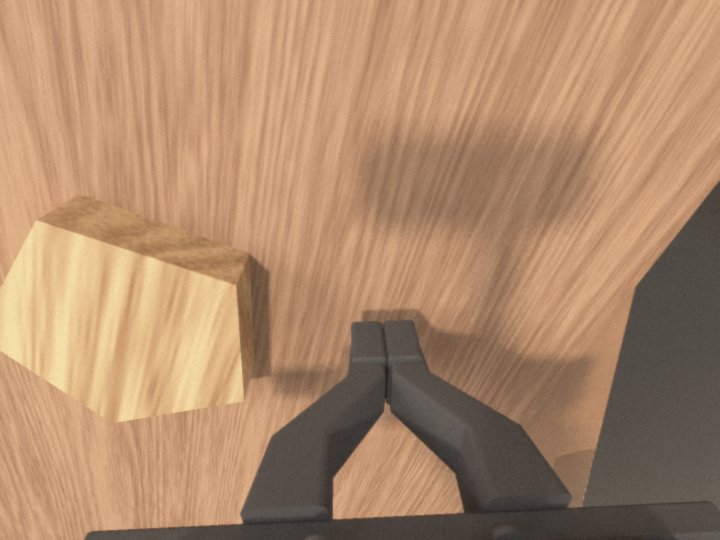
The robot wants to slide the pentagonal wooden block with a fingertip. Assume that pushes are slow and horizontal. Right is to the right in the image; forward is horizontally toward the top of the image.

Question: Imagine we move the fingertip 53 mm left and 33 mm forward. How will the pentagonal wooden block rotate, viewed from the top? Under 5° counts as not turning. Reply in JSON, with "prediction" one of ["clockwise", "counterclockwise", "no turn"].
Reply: {"prediction": "counterclockwise"}

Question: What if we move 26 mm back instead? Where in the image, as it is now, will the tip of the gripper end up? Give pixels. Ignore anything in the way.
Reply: (379, 397)
